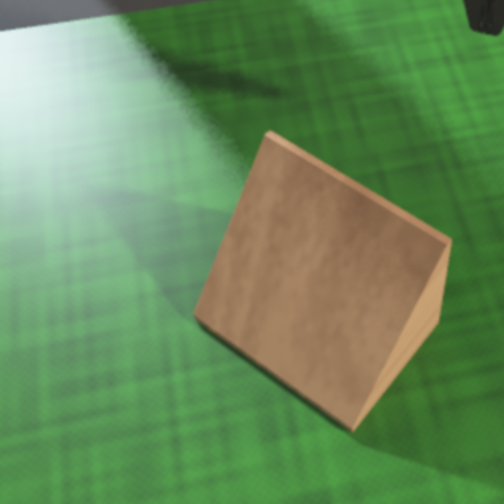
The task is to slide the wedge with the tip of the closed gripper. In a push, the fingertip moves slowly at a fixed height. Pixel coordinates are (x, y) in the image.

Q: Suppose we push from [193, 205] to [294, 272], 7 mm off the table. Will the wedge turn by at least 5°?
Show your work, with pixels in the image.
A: In the image, it goes mostly right.
The center of mass is at [326, 279]. Projected to the push's height, it's at [328, 295].
The push's line passes through the center of mass.
Pushing right, through the center of mass, slides it with almost no turn.
Answer: No.
